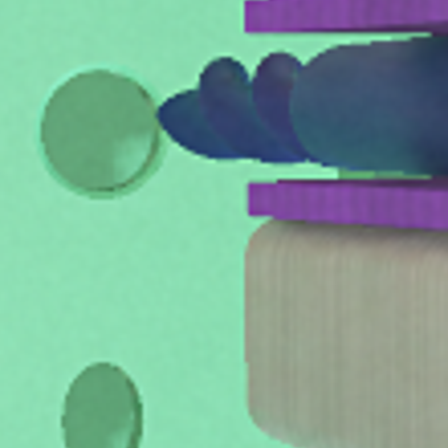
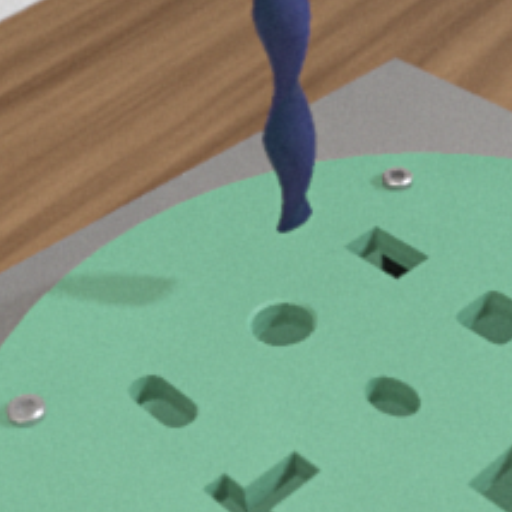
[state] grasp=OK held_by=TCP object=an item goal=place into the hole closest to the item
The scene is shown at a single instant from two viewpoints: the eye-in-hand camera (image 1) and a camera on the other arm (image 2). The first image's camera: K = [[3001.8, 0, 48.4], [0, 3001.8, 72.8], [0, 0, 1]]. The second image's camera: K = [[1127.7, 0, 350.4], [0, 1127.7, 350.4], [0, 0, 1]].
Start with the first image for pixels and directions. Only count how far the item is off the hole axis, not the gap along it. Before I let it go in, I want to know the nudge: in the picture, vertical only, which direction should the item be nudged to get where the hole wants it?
Down

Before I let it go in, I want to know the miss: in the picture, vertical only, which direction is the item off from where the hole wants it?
Up

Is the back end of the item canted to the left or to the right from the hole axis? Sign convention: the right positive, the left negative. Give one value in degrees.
1

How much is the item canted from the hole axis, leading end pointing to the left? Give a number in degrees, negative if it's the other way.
1

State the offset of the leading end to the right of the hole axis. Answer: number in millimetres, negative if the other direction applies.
4.7

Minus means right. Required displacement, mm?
4.7 mm
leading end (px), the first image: (204, 109)
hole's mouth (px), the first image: (102, 130)
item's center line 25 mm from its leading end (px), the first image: (287, 107)
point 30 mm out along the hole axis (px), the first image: (175, 133)
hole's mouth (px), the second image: (282, 321)
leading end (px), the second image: (294, 220)
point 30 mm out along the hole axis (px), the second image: (264, 124)
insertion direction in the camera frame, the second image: [0.03, 0.72, 0.69]
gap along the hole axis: 13.3 mm
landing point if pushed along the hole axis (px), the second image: (300, 299)
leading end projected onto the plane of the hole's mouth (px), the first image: (170, 109)
